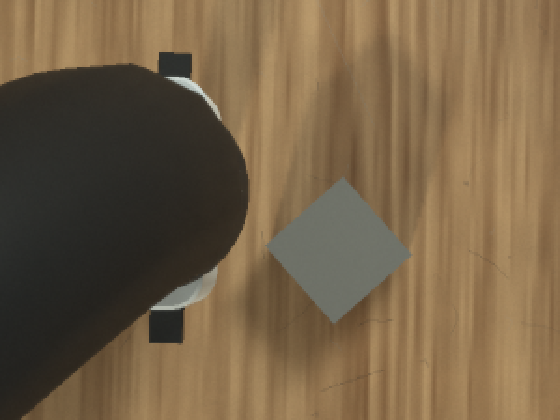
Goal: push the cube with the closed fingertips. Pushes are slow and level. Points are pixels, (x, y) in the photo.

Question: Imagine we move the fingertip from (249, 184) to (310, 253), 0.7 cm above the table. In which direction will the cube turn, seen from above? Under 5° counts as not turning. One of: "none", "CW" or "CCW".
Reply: CCW
